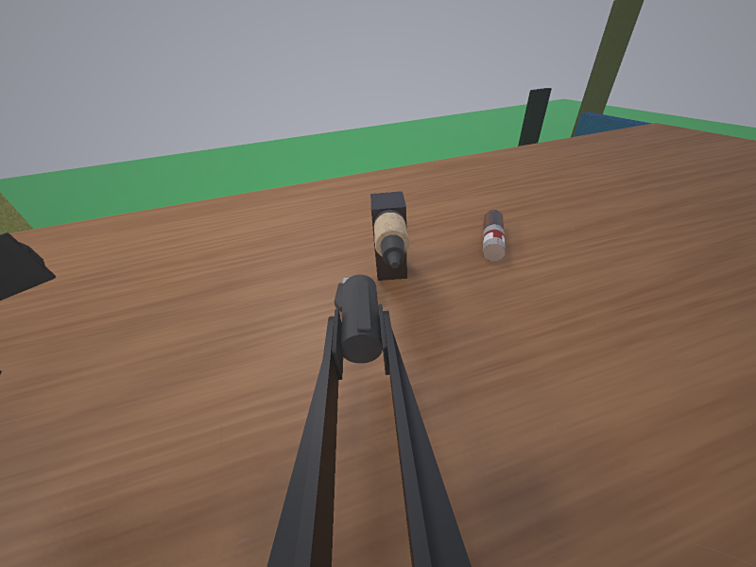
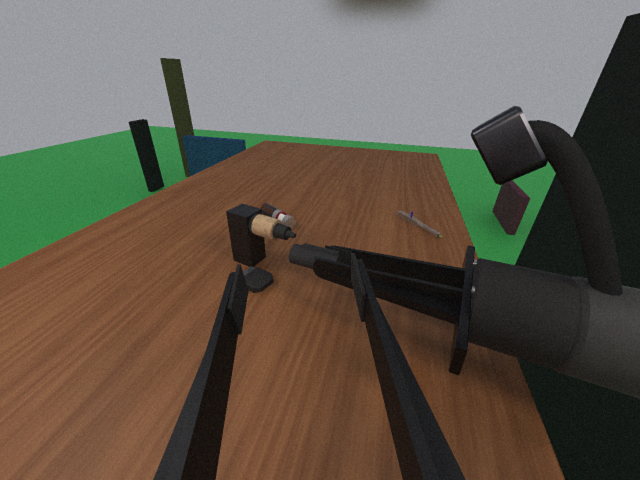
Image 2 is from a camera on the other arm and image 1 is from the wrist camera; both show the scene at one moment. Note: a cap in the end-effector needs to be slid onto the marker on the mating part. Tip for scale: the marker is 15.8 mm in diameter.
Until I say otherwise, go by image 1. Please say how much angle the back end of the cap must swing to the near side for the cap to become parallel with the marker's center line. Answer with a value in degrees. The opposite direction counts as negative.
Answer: -3
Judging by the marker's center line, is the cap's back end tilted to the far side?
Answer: No
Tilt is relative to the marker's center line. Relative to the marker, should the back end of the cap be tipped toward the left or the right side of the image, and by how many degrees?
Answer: Toward the left side, 2 degrees
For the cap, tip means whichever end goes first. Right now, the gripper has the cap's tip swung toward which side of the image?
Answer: Left
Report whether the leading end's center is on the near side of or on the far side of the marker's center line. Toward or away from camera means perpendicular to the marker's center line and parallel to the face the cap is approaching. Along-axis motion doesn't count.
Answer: Far side
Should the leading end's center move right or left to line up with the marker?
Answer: Right
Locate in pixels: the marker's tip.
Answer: [395, 265]
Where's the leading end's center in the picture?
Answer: [359, 287]
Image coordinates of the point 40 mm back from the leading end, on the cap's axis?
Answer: [361, 339]
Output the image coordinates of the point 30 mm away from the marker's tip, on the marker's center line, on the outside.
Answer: [399, 299]
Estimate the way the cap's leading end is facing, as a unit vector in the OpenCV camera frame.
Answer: [-0.07, -0.58, 0.81]
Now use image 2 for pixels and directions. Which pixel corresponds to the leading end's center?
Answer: [293, 253]
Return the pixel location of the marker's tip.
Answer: [294, 235]
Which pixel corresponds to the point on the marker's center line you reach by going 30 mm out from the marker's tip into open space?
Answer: [320, 243]
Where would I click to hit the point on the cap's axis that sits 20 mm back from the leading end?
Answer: [312, 258]
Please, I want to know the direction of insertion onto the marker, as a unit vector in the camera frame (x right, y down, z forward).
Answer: [-0.87, -0.26, 0.42]
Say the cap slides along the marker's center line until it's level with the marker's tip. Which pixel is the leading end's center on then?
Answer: [282, 249]
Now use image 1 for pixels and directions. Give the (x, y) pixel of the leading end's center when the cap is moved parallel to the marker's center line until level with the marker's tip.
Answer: [360, 274]
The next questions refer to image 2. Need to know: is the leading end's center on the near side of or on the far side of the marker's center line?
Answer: Near side
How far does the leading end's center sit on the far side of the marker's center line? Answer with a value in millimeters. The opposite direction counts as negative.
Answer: -14.3
